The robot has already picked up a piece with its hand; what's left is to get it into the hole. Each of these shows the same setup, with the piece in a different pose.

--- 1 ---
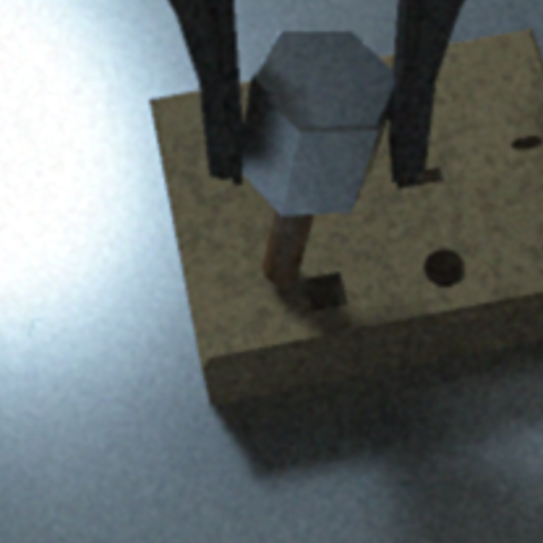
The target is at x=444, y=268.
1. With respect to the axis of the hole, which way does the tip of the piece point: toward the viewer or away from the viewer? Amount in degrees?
11° toward

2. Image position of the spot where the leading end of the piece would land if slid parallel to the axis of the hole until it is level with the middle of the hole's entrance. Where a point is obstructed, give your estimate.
x=280, y=276

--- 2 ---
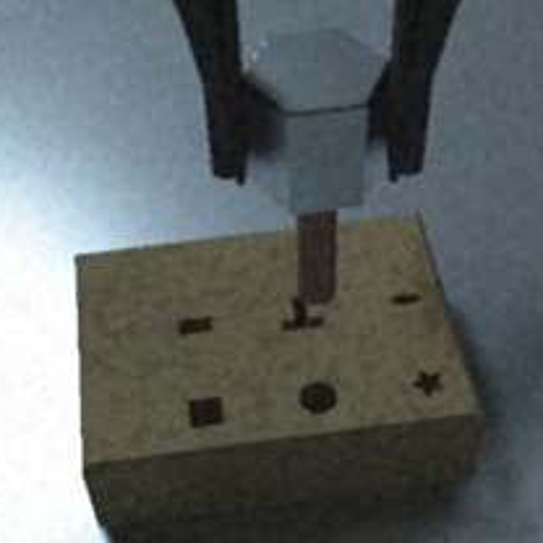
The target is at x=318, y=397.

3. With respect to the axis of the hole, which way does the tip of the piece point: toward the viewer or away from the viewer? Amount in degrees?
1° toward

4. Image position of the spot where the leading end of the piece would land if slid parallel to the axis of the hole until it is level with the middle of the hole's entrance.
x=316, y=380

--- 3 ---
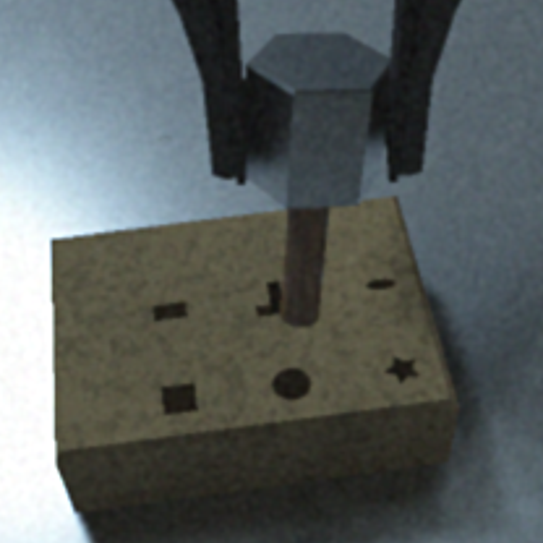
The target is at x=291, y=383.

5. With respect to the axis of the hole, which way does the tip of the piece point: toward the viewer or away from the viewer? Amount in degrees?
13° toward

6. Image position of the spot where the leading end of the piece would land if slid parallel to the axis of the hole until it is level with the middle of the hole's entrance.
x=301, y=396

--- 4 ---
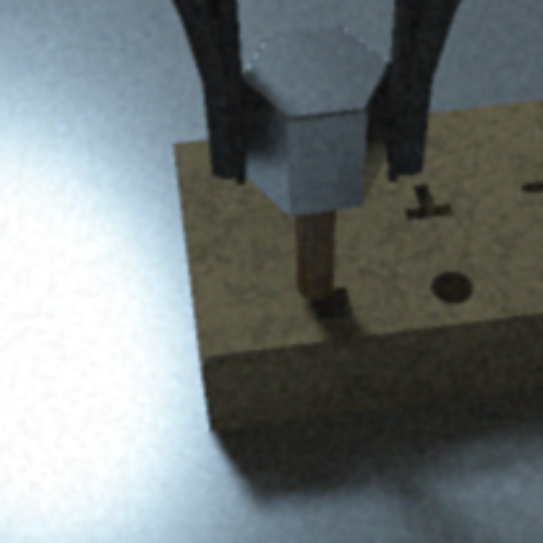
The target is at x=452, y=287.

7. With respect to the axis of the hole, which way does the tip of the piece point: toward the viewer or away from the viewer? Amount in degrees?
0°

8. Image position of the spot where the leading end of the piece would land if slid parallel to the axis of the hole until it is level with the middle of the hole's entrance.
x=315, y=296

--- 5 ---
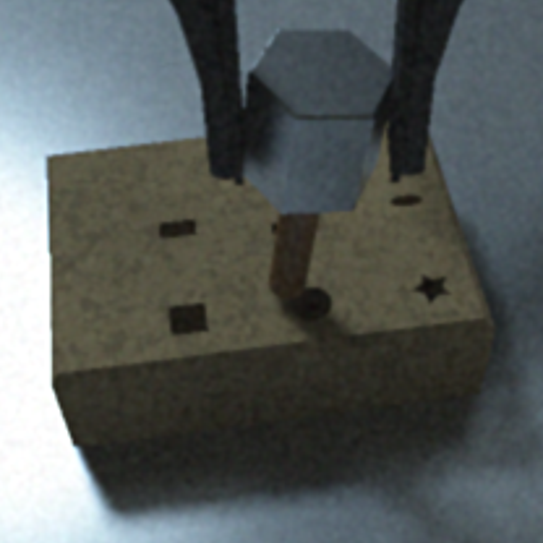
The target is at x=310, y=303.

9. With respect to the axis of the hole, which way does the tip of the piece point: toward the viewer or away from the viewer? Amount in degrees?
1° away

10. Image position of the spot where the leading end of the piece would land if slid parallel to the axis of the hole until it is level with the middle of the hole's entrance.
x=287, y=293

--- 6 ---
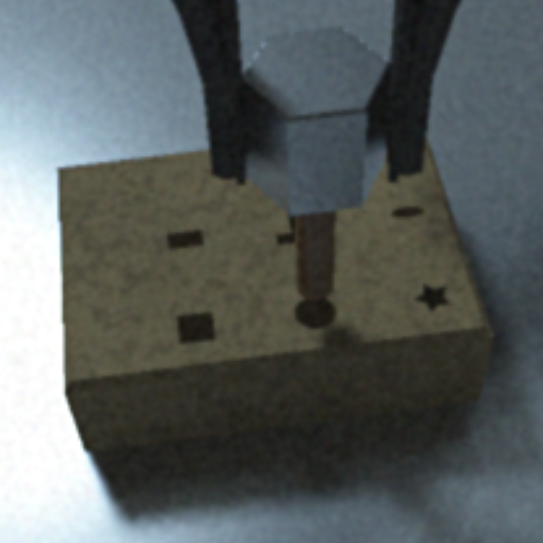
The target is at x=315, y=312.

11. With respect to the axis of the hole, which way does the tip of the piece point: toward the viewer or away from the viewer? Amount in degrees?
0°

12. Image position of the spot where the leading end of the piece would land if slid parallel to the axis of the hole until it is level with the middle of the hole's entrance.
x=315, y=312

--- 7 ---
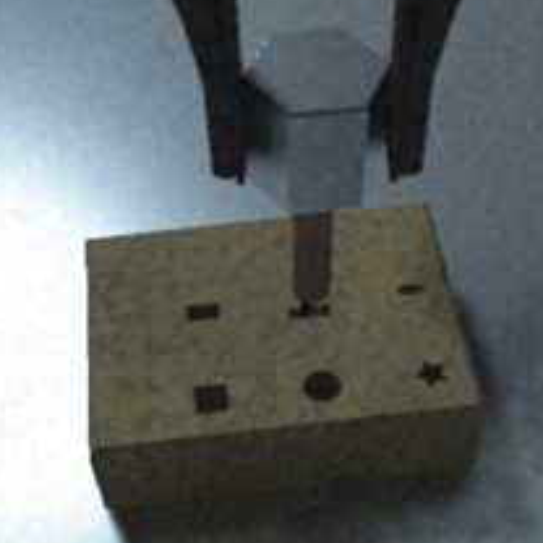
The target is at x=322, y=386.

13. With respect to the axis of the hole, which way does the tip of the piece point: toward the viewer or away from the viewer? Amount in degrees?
1° toward

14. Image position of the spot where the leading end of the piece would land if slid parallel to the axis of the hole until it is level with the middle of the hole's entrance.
x=311, y=378

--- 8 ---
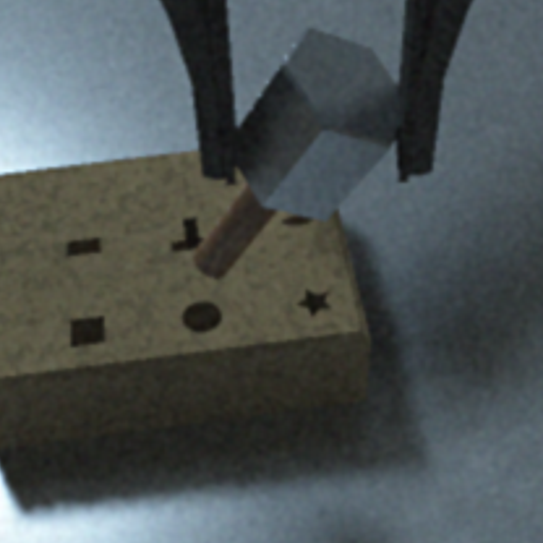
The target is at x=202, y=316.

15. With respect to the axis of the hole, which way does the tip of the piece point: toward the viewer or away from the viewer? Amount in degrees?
9° away

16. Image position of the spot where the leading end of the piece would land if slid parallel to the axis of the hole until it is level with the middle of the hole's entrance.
x=219, y=328
